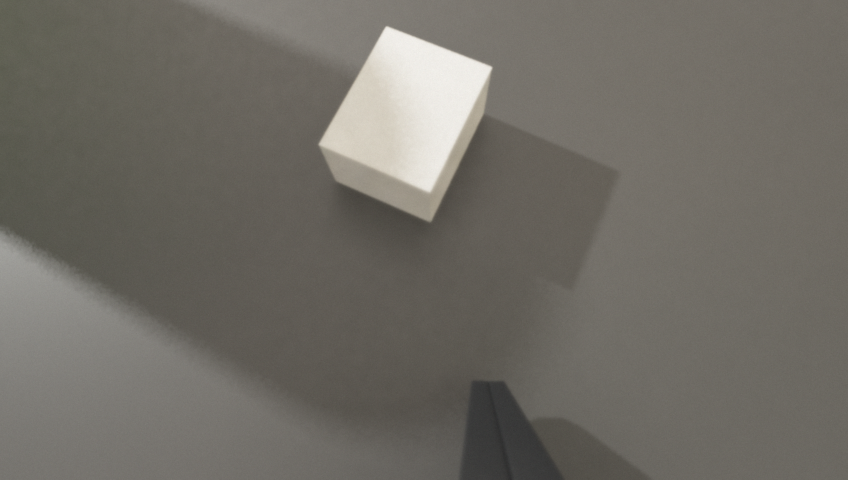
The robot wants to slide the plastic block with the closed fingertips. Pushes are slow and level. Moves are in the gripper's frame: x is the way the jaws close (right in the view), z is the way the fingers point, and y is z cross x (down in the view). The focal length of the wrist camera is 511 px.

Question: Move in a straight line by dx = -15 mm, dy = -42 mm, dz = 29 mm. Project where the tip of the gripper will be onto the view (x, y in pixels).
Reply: [413, 144]

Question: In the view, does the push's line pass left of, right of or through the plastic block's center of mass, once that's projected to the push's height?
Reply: Through it

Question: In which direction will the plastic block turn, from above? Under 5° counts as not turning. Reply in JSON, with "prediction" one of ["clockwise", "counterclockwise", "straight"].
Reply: {"prediction": "straight"}
